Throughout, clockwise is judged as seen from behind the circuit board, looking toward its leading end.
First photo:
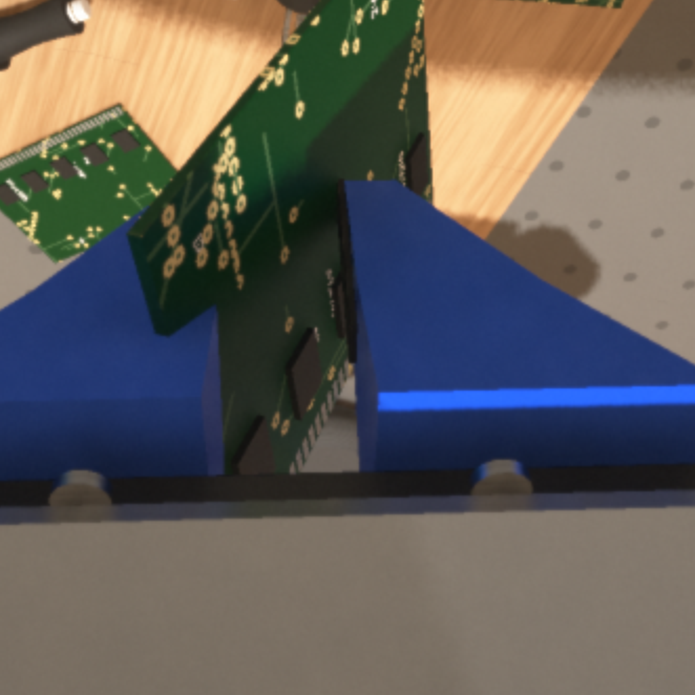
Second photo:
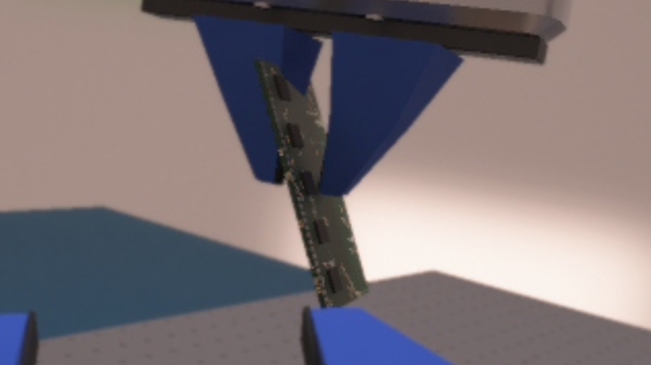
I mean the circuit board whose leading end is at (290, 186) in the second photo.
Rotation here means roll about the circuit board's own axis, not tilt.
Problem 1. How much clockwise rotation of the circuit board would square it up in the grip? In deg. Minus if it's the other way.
-26
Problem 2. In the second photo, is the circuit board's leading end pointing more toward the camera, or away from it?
toward
